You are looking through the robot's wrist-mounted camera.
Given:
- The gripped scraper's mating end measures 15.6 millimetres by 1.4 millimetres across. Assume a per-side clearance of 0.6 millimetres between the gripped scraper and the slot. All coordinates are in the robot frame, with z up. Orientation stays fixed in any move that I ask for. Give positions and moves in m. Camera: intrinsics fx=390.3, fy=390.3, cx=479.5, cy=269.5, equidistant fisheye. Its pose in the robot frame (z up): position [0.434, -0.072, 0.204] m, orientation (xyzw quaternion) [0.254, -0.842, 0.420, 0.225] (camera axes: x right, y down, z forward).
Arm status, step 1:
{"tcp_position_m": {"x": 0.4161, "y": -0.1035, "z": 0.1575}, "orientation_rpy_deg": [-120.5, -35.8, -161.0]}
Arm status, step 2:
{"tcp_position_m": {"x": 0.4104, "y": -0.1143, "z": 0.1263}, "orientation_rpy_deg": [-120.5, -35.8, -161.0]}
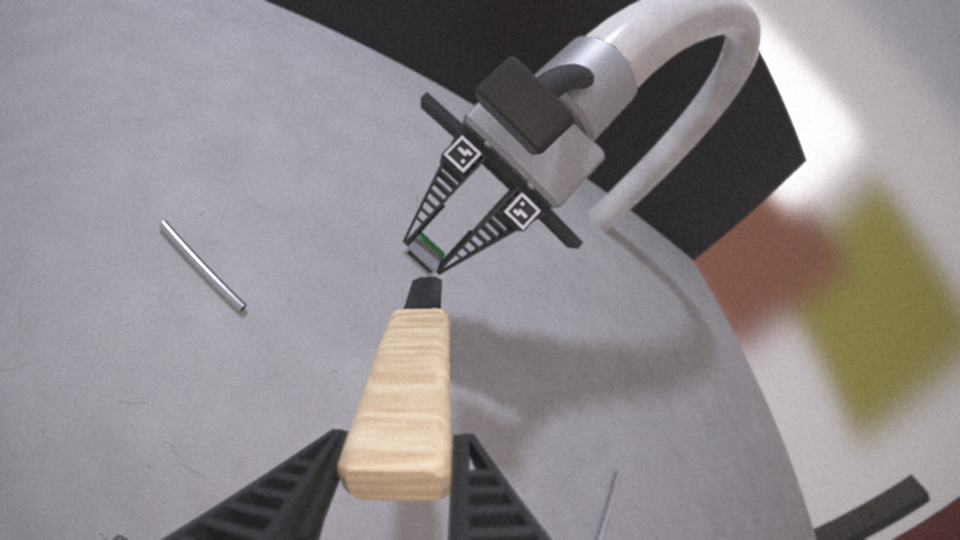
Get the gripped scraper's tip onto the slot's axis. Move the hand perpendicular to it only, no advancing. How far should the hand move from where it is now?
{"x": 0.0088, "y": -0.0016, "z": 0.0033}
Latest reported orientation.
[-120.5, -35.8, -161.0]
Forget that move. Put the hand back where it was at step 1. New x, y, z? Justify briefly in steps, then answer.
Now at {"x": 0.4104, "y": -0.1143, "z": 0.1263}
Move by {"x": 0.0057, "y": 0.0108, "z": 0.0312}
x: 0.4104 + 0.0057 = 0.4161
y: -0.1143 + 0.0108 = -0.1035
z: 0.1263 + 0.0312 = 0.1575
Answer: {"x": 0.4161, "y": -0.1035, "z": 0.1575}
